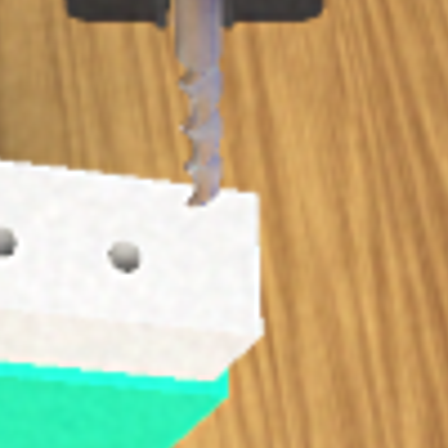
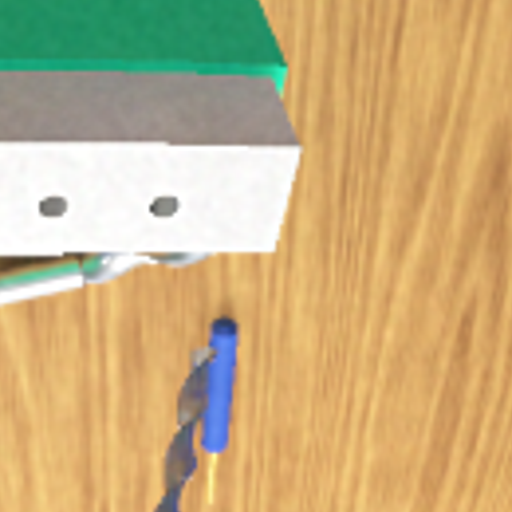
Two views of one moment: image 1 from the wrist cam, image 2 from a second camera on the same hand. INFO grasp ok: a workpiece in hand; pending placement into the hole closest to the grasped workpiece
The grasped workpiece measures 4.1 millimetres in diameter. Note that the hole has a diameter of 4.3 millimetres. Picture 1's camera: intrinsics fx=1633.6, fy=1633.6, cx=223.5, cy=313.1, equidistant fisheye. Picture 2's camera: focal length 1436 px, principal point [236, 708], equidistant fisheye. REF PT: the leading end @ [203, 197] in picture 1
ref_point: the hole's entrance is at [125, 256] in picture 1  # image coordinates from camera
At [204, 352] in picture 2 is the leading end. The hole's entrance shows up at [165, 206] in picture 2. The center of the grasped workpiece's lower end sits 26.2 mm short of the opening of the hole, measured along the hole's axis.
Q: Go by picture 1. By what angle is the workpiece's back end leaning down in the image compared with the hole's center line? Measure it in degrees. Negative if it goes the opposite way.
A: 5

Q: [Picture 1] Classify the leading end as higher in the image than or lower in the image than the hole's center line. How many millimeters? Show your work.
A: Leading end at [203, 197], hole at [125, 256]
Gap along the axis ≈ 26.2 mm
Pushed straight in, it lands at [134, 285]
Its miss has a component of 27.1 px down in the image
Scale that way ≈ 7.48 px/mm
Offset = 27.1 / 7.48 = 3.6 mm
Answer: 3.6 mm lower

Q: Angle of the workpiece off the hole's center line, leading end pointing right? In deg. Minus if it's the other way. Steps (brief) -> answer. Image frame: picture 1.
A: Leading end at [203, 197]
30 mm back along its center line: [199, 80]
If it were straight, that would be at [307, 65]
The difference has a component of 102.8 px left
At about 10.32 px/mm, that's 102.8 / 10.32 = 10.0 mm
Its back end leans asin(10.0 / 30) = 19° that way, so its leading end points right
Answer: 19
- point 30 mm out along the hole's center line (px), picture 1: [203, 150]
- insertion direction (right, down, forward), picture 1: [-0.33, 0.35, 0.88]
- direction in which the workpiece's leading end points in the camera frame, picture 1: [0.00, 0.29, 0.96]
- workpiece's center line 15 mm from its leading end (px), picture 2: [185, 438]
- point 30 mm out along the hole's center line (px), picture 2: [205, 352]
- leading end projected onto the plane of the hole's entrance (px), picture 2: [169, 226]

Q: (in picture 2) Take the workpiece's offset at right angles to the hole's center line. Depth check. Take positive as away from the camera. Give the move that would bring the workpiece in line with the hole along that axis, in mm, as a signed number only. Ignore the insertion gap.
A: -3.8

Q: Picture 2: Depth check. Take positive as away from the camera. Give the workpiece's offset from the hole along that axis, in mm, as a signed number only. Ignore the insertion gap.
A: +3.8

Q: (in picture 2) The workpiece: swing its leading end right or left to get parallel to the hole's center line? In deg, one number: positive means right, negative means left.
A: -20

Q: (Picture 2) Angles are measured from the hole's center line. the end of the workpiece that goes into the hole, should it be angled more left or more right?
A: left
